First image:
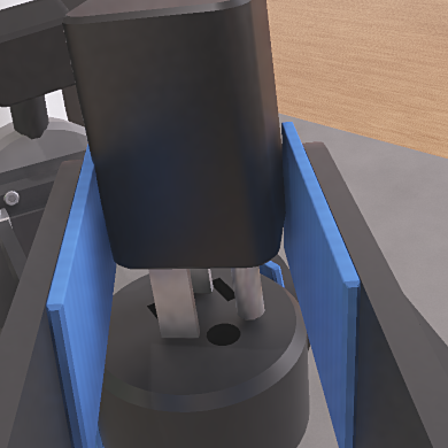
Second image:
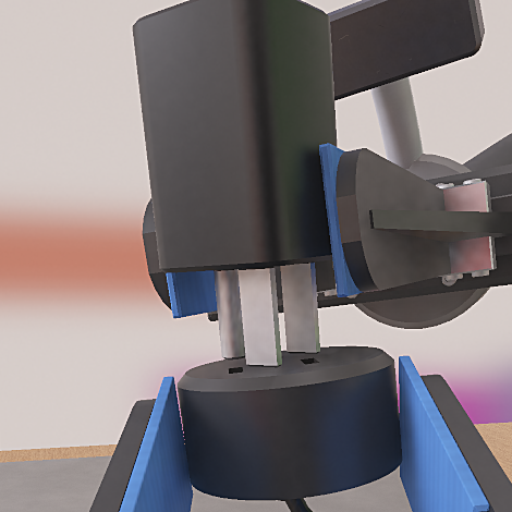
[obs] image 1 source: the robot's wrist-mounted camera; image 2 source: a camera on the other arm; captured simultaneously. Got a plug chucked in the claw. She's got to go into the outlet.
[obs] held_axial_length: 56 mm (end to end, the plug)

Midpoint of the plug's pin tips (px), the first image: (217, 313)
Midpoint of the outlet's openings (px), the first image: (206, 316)
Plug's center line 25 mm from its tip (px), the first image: (197, 184)
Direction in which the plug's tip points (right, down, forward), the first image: [0.14, 0.92, 0.37]
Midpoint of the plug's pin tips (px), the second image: (261, 358)
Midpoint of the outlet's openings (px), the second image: (270, 362)
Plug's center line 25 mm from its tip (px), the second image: (248, 215)
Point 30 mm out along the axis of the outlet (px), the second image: (250, 188)
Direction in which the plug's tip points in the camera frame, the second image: [0.08, 0.97, 0.21]
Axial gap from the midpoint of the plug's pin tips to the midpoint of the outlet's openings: 0.7 mm
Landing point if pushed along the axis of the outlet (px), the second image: (261, 362)
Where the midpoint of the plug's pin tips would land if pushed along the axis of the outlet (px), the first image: (217, 316)
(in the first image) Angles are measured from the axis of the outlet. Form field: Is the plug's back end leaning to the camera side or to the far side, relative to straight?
The back end leans 2° to the far side.
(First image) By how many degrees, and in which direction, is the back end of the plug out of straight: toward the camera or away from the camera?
2°, away from the camera
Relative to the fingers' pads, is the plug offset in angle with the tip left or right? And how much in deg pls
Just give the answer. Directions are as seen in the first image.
4° right
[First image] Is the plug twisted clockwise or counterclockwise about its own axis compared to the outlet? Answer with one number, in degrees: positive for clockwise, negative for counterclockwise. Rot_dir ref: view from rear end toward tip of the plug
-51
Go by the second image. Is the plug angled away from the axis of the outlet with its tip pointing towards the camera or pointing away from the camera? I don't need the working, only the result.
Away
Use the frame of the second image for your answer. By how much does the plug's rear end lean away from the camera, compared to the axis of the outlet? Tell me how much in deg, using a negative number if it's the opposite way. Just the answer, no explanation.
-3
